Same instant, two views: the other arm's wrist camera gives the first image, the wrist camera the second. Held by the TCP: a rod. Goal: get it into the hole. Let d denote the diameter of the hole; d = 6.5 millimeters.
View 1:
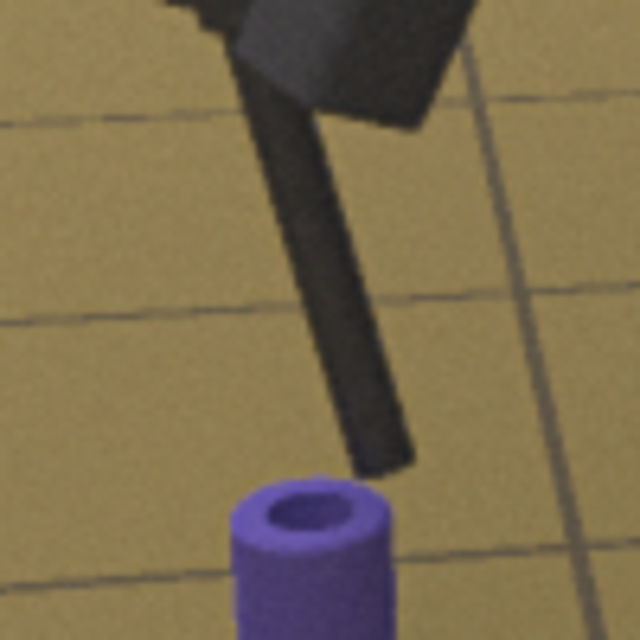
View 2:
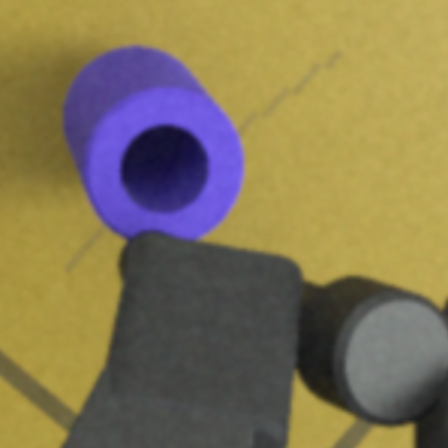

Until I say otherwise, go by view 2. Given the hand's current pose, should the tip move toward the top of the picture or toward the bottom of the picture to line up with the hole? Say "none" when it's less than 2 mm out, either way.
Up
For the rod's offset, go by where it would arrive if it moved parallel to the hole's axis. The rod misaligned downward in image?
Yes
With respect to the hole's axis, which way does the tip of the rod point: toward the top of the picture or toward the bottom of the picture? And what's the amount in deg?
6.0 degrees down
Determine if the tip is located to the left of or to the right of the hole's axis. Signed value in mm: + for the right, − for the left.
-1.3
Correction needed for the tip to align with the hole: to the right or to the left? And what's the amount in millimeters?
1.3 mm right
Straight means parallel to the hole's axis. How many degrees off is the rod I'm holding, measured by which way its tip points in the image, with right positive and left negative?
-12.4°
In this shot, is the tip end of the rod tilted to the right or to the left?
It's tilted to the left.
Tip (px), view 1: (385, 465)
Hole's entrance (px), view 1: (310, 511)
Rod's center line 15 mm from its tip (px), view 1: (328, 277)
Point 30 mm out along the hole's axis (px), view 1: (288, 120)
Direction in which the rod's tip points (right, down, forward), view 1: [0.21, 0.91, 0.35]
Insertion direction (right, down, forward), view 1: [-0.02, 0.92, 0.39]
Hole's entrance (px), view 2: (164, 169)
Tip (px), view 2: (150, 263)
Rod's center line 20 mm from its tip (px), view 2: (252, 303)
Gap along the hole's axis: 1.6 mm
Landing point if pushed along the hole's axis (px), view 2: (147, 257)
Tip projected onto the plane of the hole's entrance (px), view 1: (386, 485)
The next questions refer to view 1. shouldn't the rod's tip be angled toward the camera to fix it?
no
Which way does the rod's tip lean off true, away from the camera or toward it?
Toward
